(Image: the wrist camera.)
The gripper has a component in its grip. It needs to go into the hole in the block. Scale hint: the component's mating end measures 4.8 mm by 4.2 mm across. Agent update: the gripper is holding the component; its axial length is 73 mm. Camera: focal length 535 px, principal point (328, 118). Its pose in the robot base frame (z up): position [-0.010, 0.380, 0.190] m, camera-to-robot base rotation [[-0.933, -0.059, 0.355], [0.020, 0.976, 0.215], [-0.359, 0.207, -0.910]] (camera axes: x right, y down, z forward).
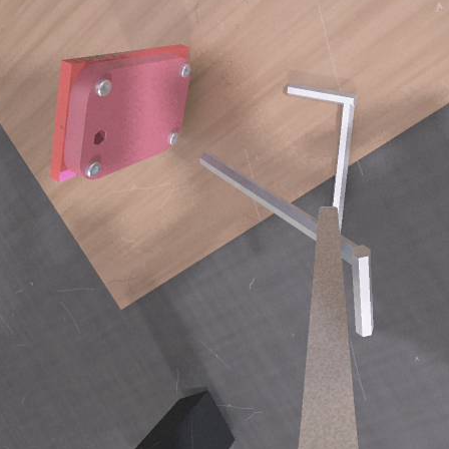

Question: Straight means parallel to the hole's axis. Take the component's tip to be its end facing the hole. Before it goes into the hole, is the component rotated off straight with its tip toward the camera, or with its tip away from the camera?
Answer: It's rotated with its tip away from the camera.
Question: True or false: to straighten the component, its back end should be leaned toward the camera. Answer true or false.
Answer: false
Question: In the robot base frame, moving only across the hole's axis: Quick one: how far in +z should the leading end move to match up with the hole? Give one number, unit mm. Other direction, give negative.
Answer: 7
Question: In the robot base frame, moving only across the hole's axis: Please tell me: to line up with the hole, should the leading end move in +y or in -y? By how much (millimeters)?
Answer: 5 mm +y
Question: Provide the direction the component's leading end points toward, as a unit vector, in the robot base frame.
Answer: [0.90, -0.16, -0.41]
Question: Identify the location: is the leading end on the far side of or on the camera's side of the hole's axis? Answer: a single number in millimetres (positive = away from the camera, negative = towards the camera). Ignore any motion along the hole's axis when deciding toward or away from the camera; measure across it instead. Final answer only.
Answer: 4
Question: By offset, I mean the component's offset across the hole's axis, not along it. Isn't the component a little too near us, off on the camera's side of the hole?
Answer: No
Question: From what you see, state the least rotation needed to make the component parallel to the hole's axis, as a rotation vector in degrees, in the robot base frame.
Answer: [-7, -23, -6]
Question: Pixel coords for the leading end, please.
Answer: (205, 157)
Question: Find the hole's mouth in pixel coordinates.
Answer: (100, 137)
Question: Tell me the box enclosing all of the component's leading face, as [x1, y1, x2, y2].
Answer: [199, 151, 210, 163]
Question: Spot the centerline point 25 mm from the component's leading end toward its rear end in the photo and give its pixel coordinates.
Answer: (249, 186)
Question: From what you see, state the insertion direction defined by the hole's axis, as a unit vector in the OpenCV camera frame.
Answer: [-0.90, -0.34, 0.28]
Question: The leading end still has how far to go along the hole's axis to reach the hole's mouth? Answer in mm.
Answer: 37 mm
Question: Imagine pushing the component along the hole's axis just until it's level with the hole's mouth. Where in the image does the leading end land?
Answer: (116, 120)
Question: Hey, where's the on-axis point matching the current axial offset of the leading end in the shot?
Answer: (190, 177)
